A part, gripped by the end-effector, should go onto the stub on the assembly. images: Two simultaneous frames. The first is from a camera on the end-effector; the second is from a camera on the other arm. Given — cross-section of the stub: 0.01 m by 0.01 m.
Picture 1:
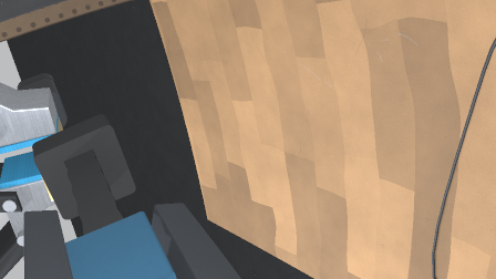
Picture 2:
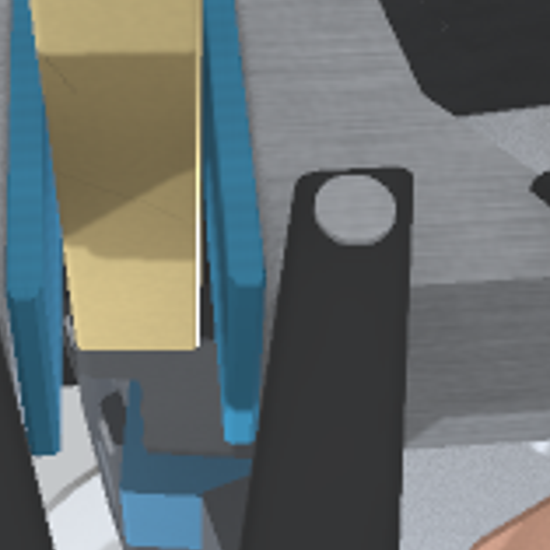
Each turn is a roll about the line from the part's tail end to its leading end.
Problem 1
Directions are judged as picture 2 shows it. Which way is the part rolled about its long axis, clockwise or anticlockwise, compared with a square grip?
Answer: clockwise
